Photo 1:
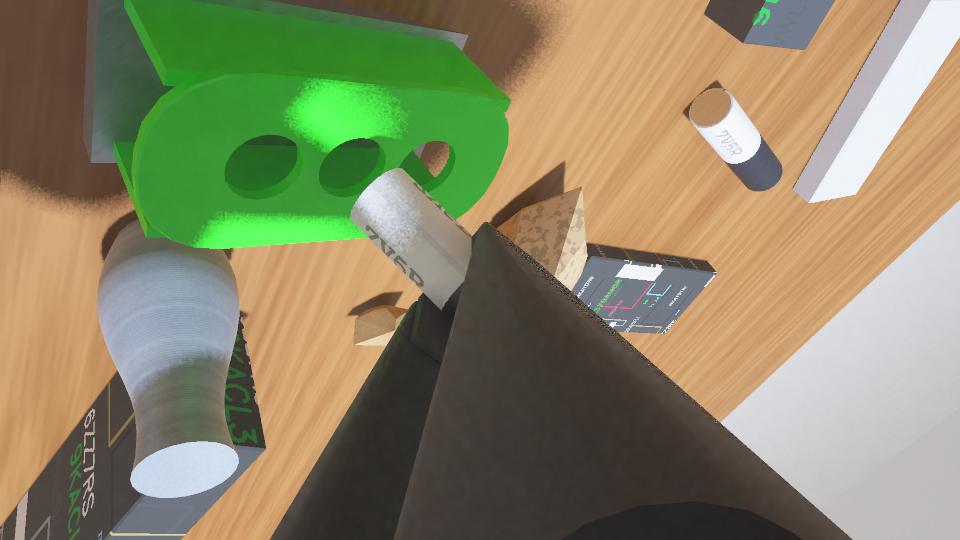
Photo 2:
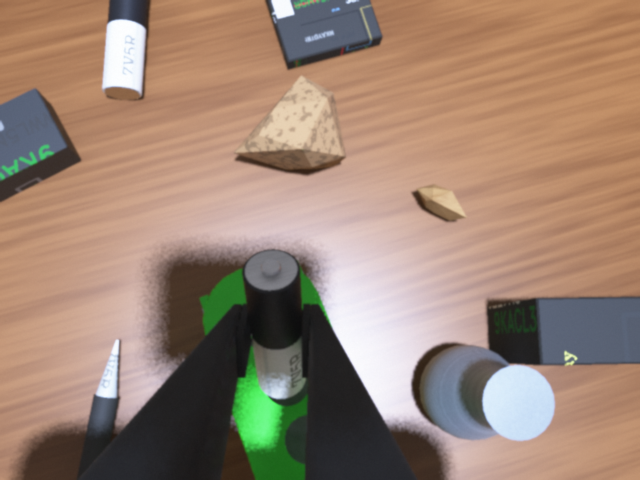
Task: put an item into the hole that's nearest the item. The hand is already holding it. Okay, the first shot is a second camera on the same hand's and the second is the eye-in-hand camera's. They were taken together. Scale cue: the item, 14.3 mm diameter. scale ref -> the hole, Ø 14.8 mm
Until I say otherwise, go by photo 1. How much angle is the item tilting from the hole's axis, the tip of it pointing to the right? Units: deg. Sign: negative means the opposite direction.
-10
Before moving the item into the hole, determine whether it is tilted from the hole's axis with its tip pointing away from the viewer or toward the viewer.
Toward
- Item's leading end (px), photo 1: (376, 194)
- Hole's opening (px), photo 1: (353, 168)
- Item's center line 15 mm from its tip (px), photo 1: (429, 246)
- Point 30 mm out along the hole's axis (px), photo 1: (422, 267)
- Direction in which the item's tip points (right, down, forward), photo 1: [-0.71, -0.69, 0.16]
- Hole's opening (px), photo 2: (286, 382)
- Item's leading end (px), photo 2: (281, 378)
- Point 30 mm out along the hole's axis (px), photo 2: (281, 367)
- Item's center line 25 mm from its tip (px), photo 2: (277, 329)
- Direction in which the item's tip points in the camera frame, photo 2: [0.01, 0.68, 0.73]
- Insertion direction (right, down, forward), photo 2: [0.00, 0.33, 0.94]
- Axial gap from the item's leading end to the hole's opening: 9.9 mm
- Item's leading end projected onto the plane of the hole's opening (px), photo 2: (283, 382)
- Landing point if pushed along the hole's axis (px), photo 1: (355, 164)
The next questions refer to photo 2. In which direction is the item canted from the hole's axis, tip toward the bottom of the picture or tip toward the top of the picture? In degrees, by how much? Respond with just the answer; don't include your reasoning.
24° down
